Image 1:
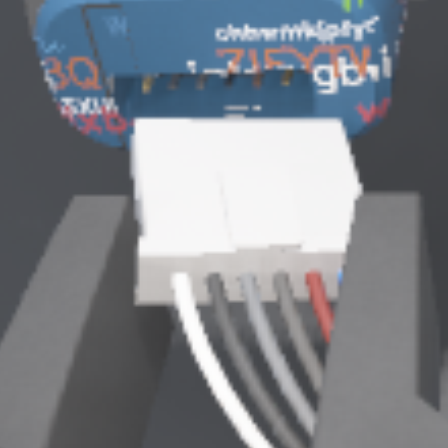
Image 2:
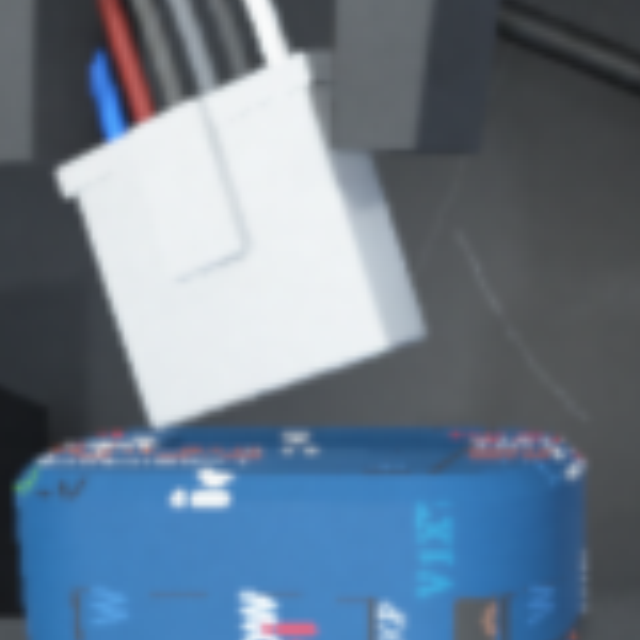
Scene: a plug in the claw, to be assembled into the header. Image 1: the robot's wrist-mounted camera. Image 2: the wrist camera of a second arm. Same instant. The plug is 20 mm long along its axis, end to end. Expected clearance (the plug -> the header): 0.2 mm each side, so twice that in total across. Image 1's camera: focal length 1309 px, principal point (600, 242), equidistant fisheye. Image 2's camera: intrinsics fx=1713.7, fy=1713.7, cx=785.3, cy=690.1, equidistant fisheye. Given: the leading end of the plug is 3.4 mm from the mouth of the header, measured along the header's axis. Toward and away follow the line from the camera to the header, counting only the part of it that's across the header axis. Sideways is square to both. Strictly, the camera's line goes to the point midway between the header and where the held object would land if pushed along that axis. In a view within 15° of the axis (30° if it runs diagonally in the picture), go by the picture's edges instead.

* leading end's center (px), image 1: (236, 139)
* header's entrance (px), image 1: (211, 95)
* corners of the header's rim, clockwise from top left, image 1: (106, 76), (309, 68), (318, 114), (120, 120)
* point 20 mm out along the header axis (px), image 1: (166, 236)
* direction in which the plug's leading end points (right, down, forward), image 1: [-0.32, -0.67, 0.67]
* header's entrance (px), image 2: (311, 441)
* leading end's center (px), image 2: (285, 384)
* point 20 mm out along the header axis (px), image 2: (307, 135)
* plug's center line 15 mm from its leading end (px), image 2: (218, 175)
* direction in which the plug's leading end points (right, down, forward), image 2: [0.28, 0.92, 0.27]
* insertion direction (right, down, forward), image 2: [-0.03, 0.96, 0.30]
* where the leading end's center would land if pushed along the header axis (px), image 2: (287, 434)
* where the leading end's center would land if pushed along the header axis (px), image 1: (243, 118)

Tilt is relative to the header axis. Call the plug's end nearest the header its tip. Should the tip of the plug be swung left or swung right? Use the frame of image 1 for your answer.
It should be swung right.

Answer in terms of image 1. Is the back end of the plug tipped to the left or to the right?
right

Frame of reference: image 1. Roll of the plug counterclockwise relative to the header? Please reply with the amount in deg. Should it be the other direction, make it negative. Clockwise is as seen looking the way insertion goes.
-17

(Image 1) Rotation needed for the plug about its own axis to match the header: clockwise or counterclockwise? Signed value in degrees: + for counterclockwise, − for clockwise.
17

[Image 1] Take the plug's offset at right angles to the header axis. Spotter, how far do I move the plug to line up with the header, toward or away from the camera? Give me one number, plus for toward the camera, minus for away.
+1.7 mm

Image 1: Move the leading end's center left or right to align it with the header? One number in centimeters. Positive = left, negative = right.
0.38

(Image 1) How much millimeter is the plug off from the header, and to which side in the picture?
3.8 mm to the right

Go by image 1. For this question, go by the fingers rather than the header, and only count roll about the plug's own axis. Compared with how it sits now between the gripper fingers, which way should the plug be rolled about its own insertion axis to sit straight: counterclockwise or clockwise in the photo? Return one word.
counterclockwise

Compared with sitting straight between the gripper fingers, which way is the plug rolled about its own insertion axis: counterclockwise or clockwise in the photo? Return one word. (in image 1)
clockwise

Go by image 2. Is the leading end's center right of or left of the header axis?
left

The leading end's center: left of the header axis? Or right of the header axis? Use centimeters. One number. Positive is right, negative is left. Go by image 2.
-0.16

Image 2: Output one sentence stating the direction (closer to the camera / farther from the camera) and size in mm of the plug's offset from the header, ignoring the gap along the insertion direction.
The plug is 3.8 mm farther from the camera.

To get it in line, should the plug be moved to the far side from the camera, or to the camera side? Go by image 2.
To the camera side, 3.8 mm.

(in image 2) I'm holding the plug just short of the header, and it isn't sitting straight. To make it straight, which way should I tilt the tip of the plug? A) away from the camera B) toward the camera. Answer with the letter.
A

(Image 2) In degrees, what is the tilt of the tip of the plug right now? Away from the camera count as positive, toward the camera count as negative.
-6°
